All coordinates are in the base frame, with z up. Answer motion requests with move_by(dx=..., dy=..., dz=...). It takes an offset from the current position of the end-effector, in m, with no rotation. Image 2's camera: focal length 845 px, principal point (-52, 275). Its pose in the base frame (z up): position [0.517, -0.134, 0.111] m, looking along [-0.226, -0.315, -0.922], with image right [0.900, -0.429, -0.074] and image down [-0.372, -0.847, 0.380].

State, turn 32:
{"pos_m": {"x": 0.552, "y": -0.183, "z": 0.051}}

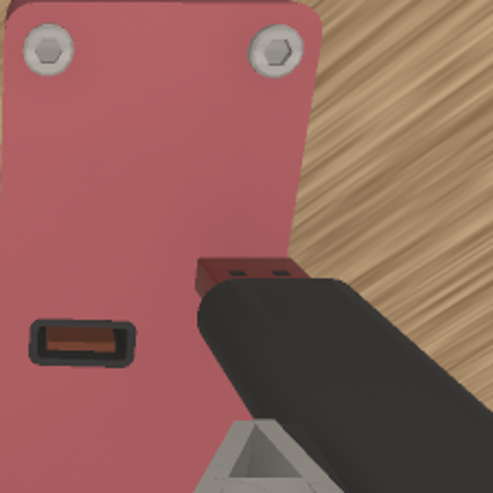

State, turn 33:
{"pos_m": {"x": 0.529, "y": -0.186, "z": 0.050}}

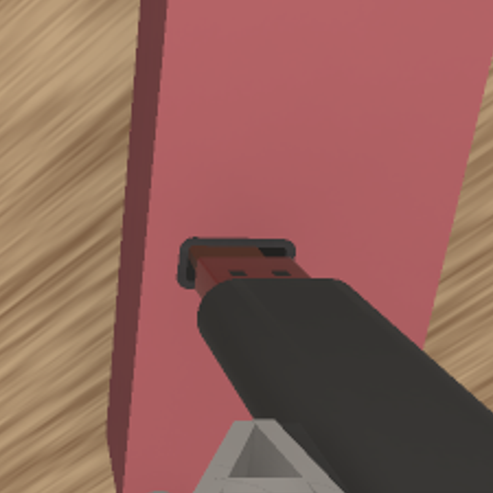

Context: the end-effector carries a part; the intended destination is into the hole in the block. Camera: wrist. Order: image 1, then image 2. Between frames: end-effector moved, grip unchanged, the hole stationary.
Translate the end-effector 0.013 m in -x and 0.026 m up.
move_by(dx=-0.013, dy=0.000, dz=0.026)
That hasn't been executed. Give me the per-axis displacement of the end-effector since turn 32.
{"x": -0.023, "y": -0.003, "z": -0.001}
